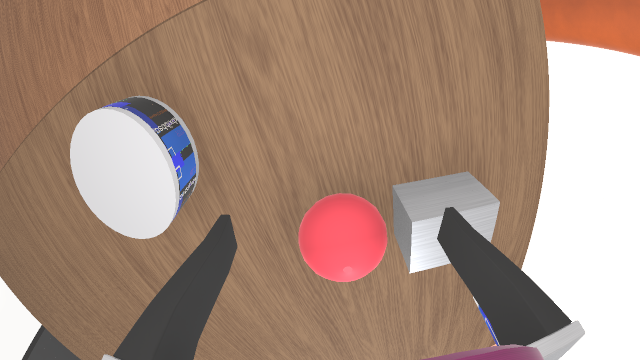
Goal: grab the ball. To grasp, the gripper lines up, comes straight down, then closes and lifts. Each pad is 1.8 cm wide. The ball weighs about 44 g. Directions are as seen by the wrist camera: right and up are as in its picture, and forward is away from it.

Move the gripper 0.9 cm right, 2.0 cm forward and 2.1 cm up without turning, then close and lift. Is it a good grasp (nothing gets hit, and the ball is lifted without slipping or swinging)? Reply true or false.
false
